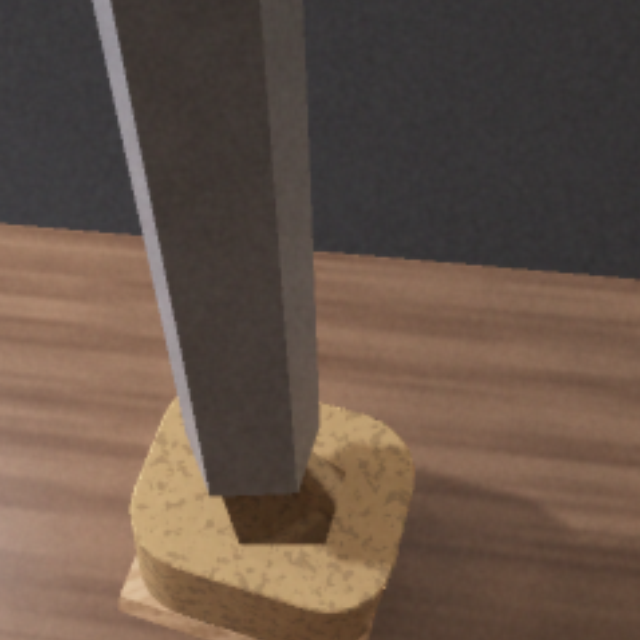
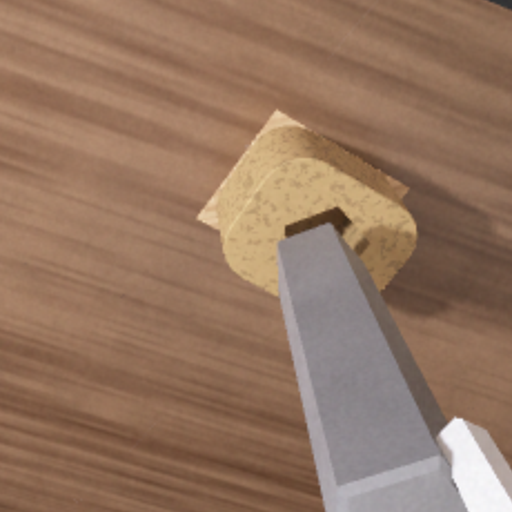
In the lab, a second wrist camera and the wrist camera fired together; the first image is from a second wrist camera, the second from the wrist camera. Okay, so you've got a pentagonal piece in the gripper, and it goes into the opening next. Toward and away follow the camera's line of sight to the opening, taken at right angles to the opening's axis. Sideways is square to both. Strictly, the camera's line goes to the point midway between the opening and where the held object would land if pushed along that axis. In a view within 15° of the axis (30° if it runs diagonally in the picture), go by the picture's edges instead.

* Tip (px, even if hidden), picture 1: [253, 450]
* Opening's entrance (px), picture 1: [280, 491]
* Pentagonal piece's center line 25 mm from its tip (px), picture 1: [240, 352]
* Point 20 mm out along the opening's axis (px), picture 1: [287, 437]
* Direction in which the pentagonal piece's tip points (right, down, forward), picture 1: [0.14, 0.63, 0.76]
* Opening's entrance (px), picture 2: [323, 247]
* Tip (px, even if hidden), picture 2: [315, 264]
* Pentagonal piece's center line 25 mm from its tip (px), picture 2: [329, 303]
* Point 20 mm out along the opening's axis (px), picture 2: [339, 285]
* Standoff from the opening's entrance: 13.3 mm
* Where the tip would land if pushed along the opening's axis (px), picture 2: [306, 239]
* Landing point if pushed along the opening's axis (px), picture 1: [250, 485]
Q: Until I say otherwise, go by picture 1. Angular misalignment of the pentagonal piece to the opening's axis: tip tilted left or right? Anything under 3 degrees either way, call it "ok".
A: Right
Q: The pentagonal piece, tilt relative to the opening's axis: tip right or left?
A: Right
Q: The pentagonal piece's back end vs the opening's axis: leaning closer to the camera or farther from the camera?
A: Farther
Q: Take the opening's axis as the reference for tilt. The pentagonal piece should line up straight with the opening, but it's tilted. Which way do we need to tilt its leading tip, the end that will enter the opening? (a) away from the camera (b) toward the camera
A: a
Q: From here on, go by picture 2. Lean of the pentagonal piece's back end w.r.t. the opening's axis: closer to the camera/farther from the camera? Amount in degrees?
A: 10 degrees closer
